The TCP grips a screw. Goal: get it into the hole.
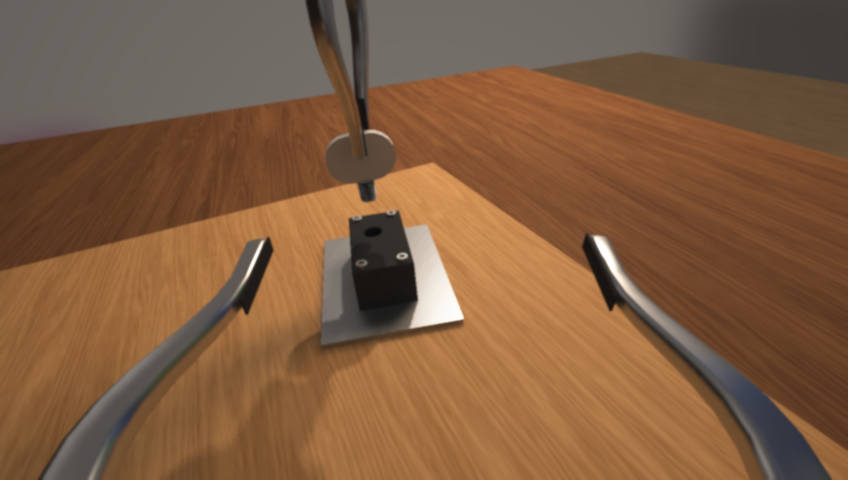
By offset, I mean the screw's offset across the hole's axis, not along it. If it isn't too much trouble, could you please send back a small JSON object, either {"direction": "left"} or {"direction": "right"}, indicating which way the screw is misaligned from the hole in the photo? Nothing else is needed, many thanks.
{"direction": "right"}
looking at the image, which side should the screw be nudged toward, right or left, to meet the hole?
left
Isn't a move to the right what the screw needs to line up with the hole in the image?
No
